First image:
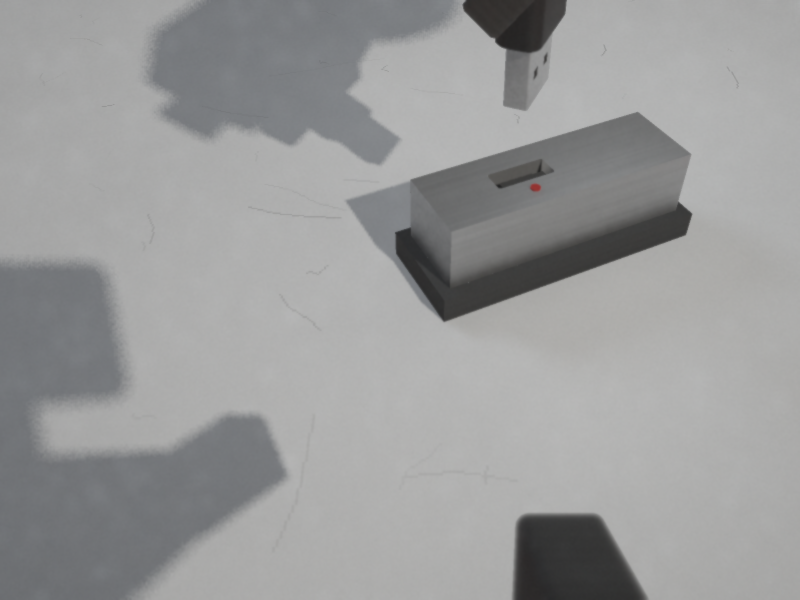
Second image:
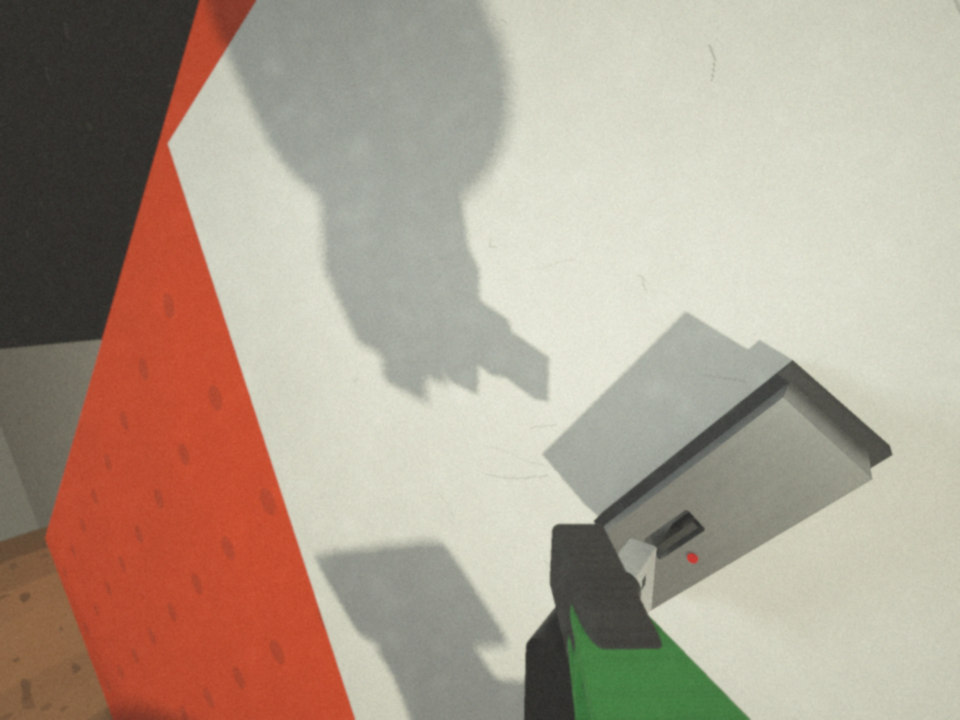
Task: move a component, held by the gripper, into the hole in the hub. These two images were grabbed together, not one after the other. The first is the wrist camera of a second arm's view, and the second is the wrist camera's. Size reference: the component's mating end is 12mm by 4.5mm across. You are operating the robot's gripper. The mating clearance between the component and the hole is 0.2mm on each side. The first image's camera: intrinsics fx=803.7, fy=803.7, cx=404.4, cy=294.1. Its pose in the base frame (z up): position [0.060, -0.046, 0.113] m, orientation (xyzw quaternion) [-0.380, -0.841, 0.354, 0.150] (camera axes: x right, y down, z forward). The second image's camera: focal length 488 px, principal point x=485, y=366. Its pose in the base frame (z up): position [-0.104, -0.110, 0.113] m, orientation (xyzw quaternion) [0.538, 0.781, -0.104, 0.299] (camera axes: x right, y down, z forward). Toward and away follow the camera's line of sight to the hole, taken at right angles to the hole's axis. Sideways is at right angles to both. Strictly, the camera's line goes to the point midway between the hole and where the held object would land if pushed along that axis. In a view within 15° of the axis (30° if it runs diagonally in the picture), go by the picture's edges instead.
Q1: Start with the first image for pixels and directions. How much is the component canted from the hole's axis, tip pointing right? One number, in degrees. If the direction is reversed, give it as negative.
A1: 1.4

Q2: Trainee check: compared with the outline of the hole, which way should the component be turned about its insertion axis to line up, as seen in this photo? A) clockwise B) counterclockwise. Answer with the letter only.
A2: A

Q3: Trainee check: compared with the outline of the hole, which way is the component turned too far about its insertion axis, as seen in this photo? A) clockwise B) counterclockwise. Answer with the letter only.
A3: B

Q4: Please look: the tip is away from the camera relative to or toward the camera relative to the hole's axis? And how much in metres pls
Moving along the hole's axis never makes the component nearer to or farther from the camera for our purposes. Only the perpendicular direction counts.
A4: 0.001 m away
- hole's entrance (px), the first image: x=520, y=173
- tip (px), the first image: x=526, y=92
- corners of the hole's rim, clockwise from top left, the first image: x=486, y=175, x=541, y=158, x=555, y=171, x=499, y=189
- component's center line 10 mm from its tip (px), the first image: x=529, y=40
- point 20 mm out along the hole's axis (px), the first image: x=530, y=80
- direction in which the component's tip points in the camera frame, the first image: [0.04, 0.70, 0.71]
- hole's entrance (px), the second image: x=672, y=535
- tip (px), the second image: x=641, y=573
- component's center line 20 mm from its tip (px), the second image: x=590, y=646
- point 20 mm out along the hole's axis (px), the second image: x=639, y=588
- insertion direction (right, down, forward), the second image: [0.58, -0.16, 0.80]
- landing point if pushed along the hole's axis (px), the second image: x=668, y=530
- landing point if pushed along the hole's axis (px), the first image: x=518, y=170

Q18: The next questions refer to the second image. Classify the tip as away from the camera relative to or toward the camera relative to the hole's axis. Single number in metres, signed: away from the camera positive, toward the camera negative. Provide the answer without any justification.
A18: 0.000
